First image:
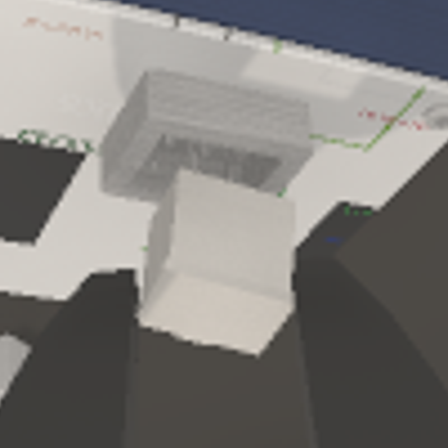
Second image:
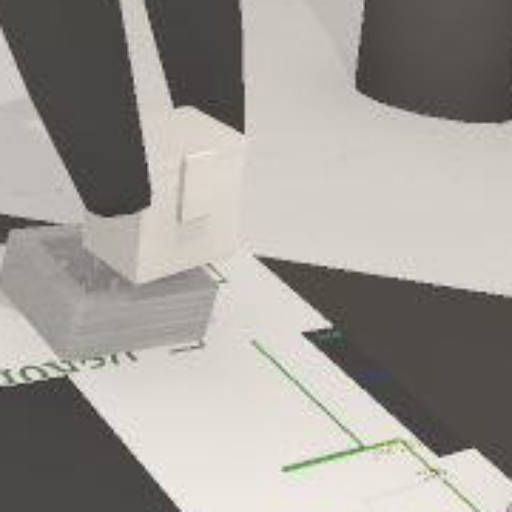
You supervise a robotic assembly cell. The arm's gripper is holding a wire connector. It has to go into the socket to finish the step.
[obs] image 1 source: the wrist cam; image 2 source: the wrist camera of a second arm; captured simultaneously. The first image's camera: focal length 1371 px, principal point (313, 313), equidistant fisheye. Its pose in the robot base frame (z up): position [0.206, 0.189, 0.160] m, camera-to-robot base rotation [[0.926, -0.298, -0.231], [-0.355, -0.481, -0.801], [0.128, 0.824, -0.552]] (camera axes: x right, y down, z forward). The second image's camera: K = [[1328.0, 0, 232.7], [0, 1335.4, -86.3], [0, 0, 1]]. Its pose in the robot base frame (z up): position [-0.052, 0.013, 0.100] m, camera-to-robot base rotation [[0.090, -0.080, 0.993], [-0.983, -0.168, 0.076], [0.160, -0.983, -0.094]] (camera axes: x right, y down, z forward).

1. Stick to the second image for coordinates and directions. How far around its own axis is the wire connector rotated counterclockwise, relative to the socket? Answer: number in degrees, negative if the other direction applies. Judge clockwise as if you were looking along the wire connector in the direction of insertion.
2.3
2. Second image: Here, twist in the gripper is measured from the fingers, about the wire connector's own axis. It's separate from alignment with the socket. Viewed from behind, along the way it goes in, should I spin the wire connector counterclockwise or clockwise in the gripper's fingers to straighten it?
counterclockwise
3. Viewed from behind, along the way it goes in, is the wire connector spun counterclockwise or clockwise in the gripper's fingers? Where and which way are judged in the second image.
clockwise
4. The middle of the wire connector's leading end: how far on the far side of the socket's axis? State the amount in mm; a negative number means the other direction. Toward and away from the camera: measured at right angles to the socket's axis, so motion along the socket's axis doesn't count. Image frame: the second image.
-0.5
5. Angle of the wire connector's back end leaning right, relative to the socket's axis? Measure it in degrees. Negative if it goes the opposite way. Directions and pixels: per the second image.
-10.2
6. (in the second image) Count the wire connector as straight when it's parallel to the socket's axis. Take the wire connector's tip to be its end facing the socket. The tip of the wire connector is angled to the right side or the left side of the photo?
It is angled to the right side.
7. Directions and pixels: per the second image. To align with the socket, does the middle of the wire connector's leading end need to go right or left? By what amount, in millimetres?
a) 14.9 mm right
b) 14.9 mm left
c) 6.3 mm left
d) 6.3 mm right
c
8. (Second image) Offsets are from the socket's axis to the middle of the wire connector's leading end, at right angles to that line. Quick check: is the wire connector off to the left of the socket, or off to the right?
It's off to the right.
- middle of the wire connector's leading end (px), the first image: (221, 210)
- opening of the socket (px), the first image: (205, 172)
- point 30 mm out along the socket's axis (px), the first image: (210, 351)
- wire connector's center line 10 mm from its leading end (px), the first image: (217, 261)
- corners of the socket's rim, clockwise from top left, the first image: (162, 134), (284, 159), (244, 206), (128, 185)
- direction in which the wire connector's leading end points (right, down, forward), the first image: [0.03, -0.82, 0.57]
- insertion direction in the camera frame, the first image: [-0.06, -0.90, 0.43]
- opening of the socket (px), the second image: (114, 259)
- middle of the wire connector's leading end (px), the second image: (158, 251)
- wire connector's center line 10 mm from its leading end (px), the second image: (162, 191)
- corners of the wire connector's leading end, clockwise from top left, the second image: (81, 247), (178, 219), (234, 256), (135, 287)
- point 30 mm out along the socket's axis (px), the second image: (161, 82)
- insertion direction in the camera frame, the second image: [-0.25, 0.94, 0.21]
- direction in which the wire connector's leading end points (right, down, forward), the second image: [-0.08, 0.97, 0.22]
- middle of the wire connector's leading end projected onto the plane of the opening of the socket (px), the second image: (153, 271)
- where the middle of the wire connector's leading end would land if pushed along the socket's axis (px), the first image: (221, 191)
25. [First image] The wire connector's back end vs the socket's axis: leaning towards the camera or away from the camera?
towards
